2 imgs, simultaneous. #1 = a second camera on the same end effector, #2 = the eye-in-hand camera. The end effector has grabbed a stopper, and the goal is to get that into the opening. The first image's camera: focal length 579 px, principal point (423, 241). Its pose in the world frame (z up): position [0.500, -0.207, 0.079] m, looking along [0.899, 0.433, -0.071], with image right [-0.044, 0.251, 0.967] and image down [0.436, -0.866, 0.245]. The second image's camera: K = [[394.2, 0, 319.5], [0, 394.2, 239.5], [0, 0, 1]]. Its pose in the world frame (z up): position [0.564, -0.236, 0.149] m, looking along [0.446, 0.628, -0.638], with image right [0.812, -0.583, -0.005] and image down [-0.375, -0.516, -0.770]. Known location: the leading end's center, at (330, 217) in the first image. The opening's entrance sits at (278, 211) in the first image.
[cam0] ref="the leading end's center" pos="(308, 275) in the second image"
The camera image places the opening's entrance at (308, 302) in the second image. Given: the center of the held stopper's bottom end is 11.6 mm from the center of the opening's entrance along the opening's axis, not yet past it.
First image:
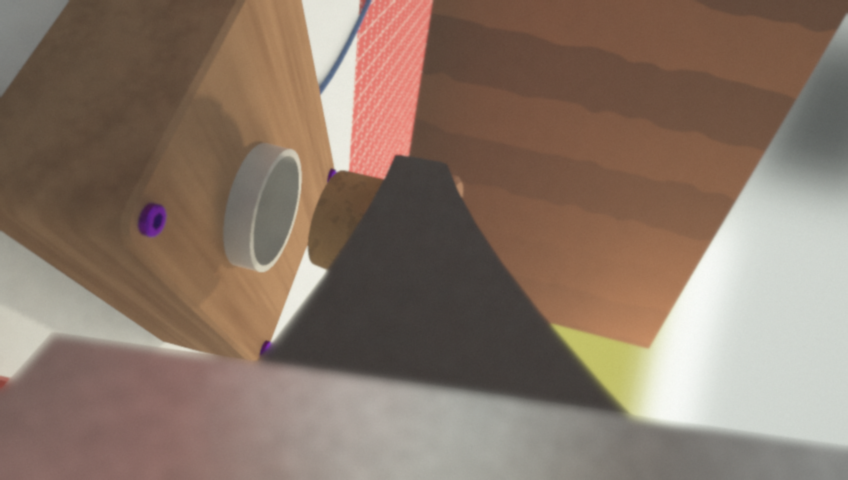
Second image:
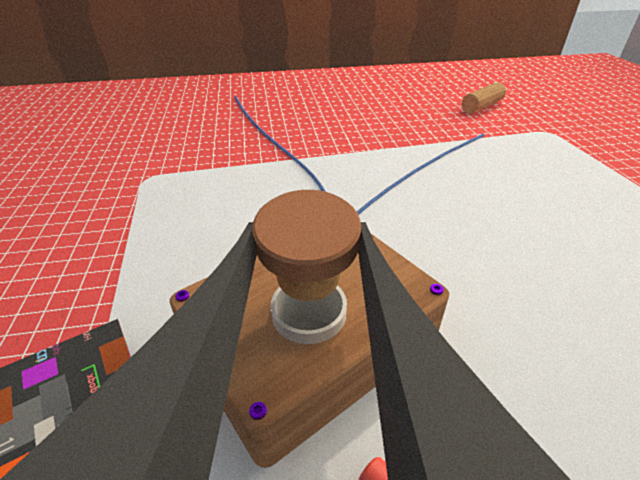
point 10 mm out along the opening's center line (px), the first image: (319, 221)
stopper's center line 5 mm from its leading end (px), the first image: (350, 224)
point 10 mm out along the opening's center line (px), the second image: (308, 284)
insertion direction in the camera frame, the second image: [0.01, 0.77, 0.64]
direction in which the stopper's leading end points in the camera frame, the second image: [0.00, 0.70, 0.72]
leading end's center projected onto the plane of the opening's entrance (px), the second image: (309, 296)
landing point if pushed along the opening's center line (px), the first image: (283, 206)
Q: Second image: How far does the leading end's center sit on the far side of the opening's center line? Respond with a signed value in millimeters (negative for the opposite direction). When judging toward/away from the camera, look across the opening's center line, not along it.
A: 3
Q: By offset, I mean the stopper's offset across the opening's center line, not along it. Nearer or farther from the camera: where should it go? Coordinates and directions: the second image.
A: nearer
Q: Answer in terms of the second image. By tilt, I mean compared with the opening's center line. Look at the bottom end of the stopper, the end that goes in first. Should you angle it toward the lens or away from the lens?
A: toward
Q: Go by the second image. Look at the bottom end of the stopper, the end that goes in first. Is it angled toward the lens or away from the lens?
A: away
